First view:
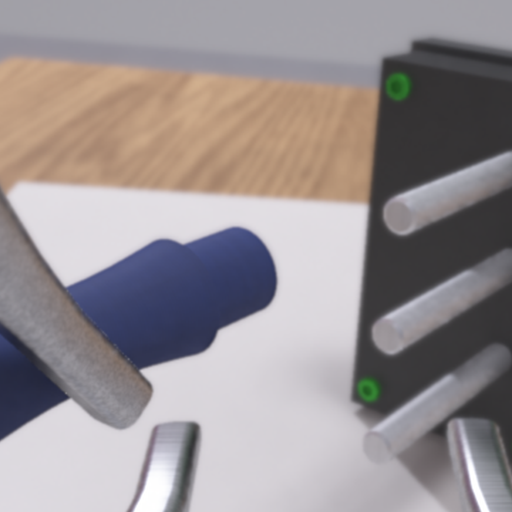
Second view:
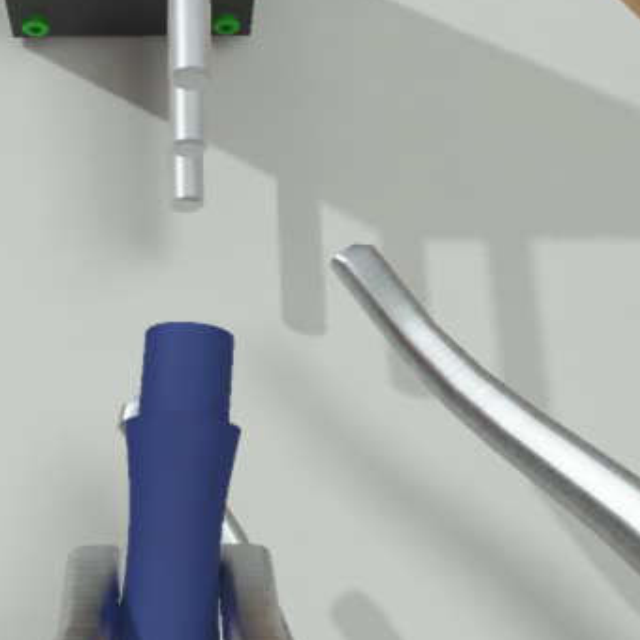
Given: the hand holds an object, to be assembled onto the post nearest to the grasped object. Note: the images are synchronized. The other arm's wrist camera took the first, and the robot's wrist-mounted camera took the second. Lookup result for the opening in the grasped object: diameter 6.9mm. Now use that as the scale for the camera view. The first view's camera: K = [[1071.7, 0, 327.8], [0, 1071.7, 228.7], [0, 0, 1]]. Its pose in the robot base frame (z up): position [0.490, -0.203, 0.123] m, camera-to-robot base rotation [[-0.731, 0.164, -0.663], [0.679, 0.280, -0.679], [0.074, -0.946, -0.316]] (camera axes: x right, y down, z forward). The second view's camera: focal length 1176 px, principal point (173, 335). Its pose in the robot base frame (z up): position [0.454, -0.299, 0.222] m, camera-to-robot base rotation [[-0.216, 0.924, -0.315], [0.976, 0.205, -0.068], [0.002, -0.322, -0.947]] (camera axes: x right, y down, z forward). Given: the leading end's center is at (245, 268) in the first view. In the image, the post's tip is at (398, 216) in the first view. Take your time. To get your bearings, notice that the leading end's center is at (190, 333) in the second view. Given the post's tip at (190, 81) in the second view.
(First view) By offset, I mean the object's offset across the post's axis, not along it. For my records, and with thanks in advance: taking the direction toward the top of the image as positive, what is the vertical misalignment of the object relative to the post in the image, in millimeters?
+2 mm
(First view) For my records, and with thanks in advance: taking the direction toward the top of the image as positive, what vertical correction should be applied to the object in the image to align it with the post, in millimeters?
-2 mm
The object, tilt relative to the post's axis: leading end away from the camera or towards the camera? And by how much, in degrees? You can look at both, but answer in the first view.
6 degrees towards
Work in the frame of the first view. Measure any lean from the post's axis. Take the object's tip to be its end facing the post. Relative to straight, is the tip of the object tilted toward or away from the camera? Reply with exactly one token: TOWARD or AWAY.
TOWARD
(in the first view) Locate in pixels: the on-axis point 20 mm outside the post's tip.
(331, 245)
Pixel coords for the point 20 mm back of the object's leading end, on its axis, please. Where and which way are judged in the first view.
(132, 315)
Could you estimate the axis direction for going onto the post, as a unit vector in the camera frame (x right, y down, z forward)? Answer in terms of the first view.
[0.56, -0.22, 0.80]
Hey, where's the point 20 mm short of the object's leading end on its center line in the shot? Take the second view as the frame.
(179, 480)
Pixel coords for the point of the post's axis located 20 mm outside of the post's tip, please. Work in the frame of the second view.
(192, 204)
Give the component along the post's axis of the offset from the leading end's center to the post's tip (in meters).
0.040
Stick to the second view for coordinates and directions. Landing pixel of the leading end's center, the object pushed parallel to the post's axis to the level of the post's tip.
(185, 76)
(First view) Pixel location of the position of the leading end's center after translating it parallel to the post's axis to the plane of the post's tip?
(395, 207)
